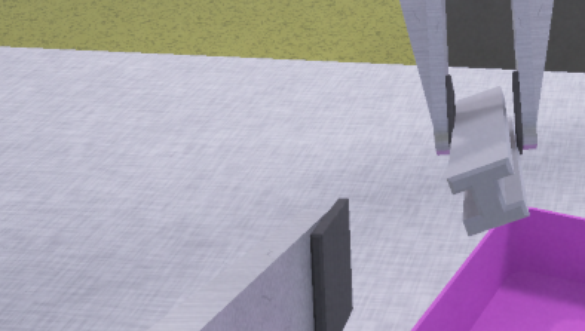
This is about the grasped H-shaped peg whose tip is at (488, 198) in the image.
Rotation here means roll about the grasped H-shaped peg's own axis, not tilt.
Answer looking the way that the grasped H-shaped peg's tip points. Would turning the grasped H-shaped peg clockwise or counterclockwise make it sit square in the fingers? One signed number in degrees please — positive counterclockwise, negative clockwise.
16
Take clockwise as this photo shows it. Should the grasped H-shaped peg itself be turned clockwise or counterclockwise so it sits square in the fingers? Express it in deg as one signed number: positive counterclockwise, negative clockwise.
-16
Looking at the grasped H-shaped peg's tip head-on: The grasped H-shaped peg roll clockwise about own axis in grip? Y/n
No
